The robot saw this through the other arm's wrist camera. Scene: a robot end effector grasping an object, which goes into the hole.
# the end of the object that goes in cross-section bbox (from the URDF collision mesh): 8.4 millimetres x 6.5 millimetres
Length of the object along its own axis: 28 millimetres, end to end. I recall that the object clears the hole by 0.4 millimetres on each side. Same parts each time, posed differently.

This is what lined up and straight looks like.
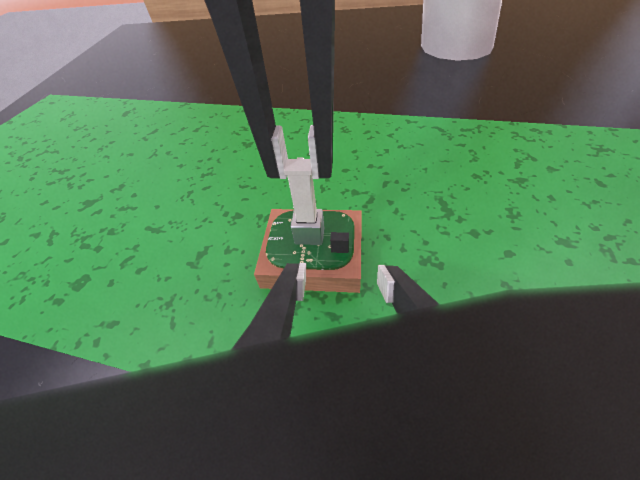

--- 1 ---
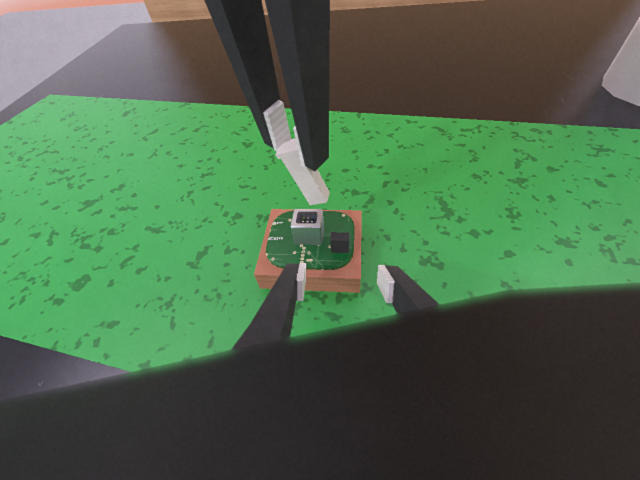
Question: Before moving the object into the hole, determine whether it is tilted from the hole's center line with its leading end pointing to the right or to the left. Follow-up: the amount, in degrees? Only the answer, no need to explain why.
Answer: 19 degrees right

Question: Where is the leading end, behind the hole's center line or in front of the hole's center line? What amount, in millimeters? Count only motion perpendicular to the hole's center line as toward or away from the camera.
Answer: 3.8 mm behind

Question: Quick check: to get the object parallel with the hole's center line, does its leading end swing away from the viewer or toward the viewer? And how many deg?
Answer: 4 degrees away

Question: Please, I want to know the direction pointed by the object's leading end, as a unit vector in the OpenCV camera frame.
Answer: [0.40, 0.60, 0.69]
